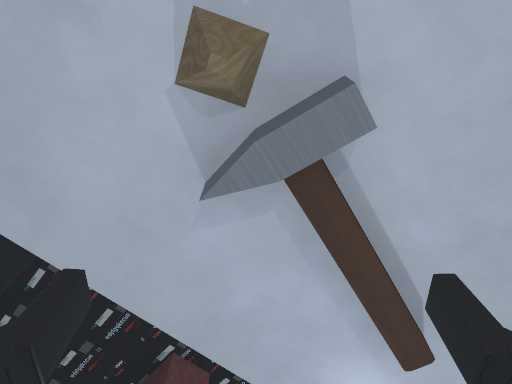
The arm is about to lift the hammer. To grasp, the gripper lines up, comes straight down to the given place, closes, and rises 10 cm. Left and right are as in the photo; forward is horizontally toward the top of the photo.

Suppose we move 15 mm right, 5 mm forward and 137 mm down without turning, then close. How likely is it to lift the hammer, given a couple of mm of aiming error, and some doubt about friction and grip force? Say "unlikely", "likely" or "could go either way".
could go either way
